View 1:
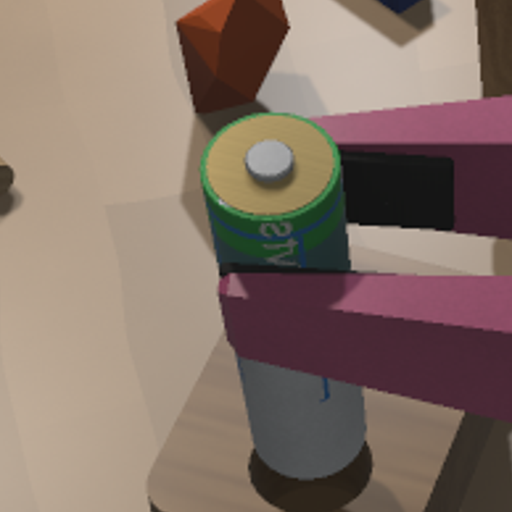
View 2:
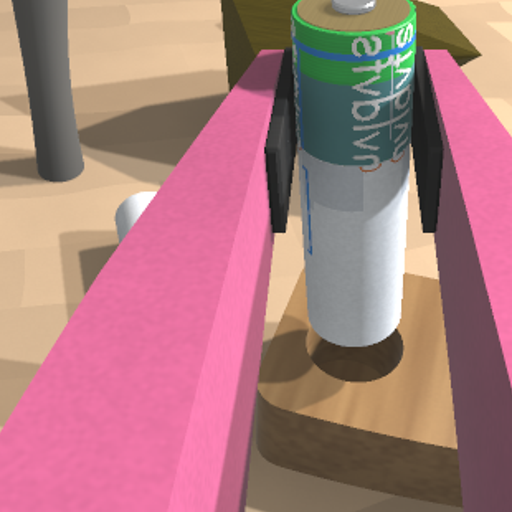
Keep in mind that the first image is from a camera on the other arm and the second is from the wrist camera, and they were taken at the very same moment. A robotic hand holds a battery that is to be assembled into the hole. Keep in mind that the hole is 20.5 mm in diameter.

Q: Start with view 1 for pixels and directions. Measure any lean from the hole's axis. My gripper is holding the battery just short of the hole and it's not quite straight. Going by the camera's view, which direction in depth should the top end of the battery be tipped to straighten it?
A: Away from the camera
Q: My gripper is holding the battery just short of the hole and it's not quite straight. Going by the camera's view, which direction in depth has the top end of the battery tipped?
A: Toward the camera
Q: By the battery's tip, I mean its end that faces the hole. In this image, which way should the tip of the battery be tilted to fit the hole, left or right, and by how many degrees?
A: Left, 2 degrees
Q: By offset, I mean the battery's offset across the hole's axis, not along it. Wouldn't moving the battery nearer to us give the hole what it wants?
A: No
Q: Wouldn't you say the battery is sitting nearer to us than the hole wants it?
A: Yes
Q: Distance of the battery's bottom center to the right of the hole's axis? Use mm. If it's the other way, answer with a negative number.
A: 0.3
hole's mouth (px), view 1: (310, 464)
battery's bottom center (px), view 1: (309, 431)
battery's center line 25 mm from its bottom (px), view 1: (296, 341)
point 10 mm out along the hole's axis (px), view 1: (307, 427)
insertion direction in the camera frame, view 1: [-0.01, 0.55, 0.83]
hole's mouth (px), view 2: (355, 343)
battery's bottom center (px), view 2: (354, 312)
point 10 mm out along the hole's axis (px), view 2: (360, 313)
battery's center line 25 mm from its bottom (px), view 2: (354, 219)
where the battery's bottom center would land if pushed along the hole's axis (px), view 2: (348, 345)
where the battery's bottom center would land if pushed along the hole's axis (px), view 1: (313, 471)
